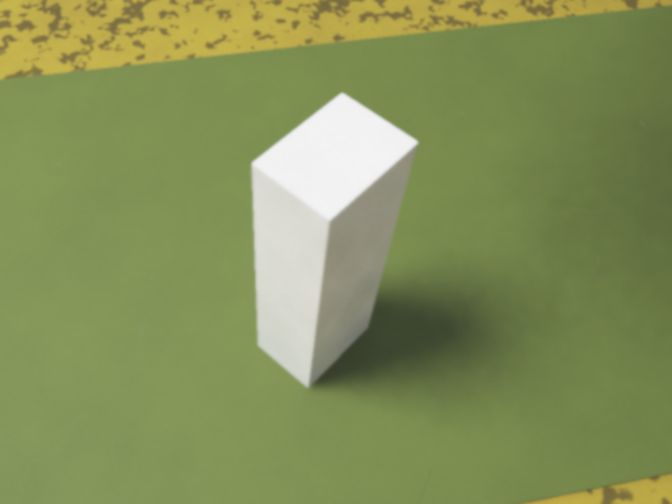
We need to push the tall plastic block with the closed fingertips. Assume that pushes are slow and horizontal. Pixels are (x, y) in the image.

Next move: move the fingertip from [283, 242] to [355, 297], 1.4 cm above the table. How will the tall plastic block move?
It slides, and turns clockwise by about 55° (seen from above).
